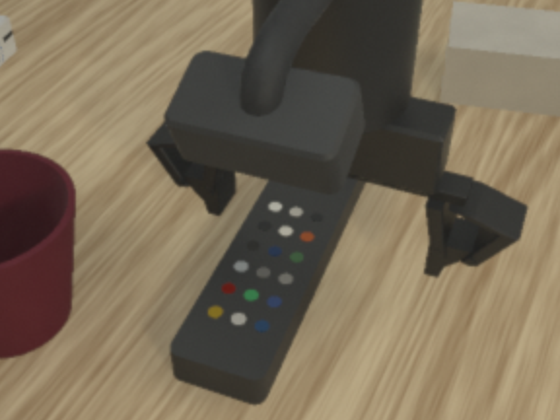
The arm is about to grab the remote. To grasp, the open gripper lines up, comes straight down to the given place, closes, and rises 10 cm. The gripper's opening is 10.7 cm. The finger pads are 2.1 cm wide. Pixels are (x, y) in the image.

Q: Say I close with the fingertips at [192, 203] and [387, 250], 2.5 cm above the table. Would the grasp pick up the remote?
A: No.
